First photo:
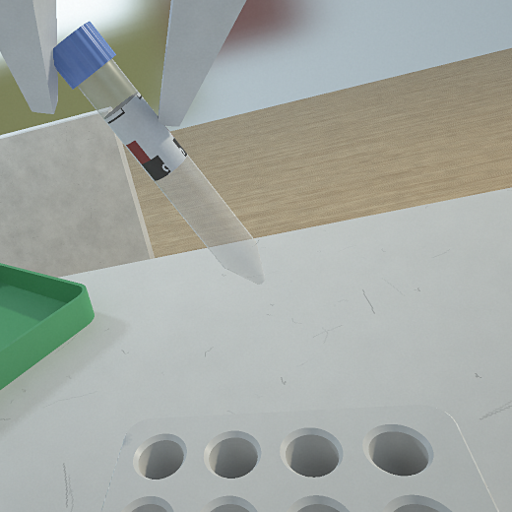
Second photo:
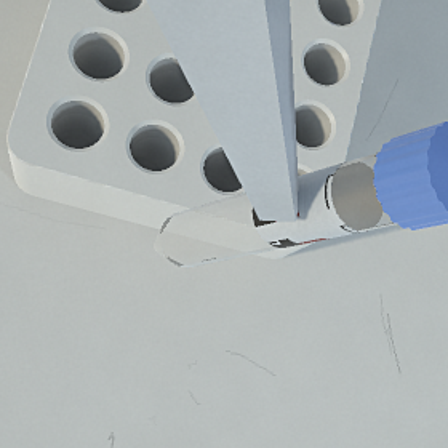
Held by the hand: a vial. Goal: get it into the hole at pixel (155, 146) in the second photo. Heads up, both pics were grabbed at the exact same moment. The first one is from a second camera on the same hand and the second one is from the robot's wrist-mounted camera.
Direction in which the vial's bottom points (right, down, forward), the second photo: [-0.72, 0.13, 0.68]
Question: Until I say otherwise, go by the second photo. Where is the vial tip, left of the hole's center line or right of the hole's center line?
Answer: Left
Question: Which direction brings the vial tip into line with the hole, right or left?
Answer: Right
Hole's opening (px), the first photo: [310, 451]
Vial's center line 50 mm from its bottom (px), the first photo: [162, 158]
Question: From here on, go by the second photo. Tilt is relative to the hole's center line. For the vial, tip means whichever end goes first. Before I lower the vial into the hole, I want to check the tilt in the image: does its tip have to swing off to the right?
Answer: Yes
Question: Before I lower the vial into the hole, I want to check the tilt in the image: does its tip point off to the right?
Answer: No
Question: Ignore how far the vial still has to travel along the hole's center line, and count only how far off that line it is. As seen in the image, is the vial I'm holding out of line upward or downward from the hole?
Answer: downward
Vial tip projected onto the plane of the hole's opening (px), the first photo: [283, 370]
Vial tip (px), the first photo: [260, 280]
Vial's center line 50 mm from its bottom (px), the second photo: [289, 213]
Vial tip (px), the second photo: [159, 246]
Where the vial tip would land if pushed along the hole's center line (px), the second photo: [146, 261]
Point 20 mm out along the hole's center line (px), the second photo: [164, 128]
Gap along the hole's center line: 32.0 mm
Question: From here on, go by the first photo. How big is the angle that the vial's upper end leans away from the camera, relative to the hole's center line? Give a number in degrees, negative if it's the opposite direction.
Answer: -4
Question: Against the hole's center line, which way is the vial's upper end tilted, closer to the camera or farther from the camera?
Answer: Closer
